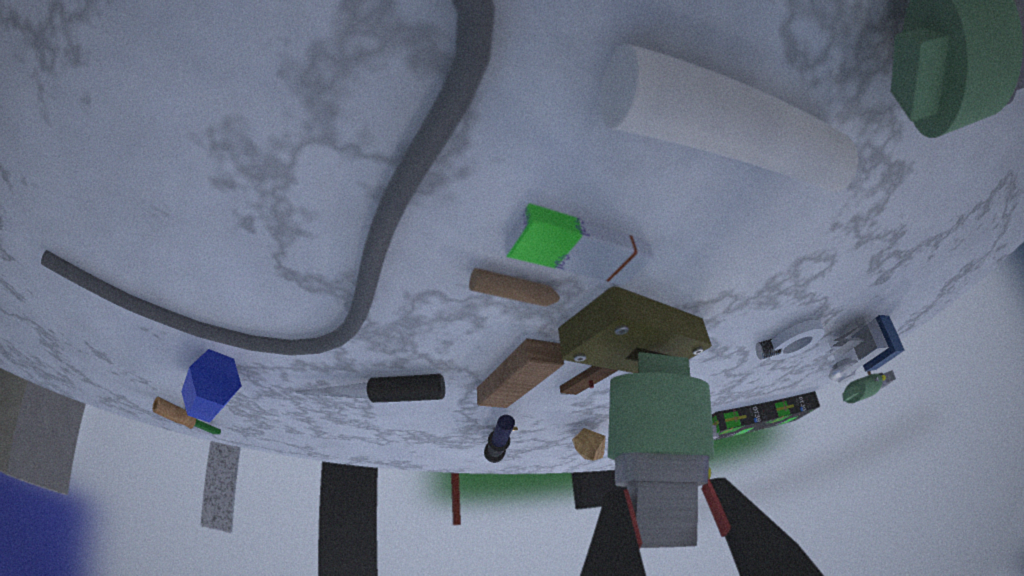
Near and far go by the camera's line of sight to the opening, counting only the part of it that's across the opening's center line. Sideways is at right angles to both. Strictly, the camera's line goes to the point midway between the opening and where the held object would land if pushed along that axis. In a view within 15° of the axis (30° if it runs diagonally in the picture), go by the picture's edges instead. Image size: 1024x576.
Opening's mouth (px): (646, 357)
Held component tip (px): (660, 359)
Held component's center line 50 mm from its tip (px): (662, 486)
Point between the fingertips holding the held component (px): (666, 488)
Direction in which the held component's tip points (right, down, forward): [0.13, -0.82, 0.56]
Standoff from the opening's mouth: 4.0 mm
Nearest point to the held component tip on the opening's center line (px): (648, 365)
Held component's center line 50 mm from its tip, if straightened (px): (687, 483)
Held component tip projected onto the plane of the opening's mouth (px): (657, 350)
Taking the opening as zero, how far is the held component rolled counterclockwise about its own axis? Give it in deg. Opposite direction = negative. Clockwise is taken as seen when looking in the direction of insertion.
27.3
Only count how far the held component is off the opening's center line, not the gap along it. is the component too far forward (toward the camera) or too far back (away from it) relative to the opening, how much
too far forward, 3.5 mm
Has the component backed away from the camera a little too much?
No
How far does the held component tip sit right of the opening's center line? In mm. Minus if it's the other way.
5.0
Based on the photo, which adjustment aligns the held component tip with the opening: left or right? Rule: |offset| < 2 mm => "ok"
Left
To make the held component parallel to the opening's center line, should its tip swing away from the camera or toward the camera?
Toward
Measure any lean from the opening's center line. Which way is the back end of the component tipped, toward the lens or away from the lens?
Toward the lens
